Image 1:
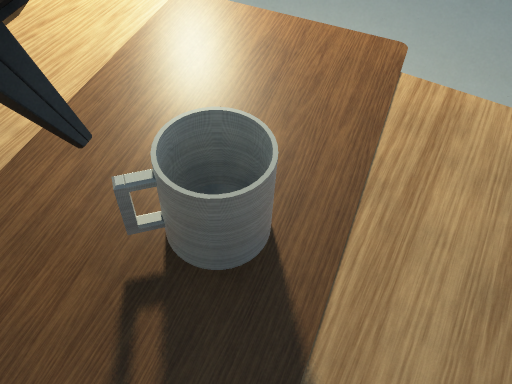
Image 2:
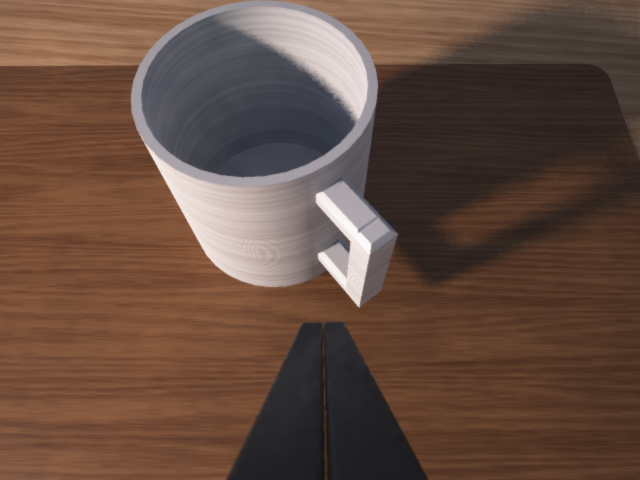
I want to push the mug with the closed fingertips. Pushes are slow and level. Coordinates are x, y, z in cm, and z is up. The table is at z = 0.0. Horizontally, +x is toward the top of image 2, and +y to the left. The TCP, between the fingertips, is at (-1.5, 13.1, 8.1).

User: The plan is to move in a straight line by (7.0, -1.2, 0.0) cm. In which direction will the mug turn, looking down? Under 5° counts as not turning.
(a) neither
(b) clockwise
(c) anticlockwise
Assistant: c

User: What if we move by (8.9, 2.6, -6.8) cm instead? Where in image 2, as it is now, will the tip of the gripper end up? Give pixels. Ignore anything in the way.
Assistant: (270, 188)

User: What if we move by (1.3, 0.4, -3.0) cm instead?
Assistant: (310, 316)

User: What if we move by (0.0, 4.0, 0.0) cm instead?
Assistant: (178, 330)

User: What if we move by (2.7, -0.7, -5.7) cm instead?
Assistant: (340, 302)
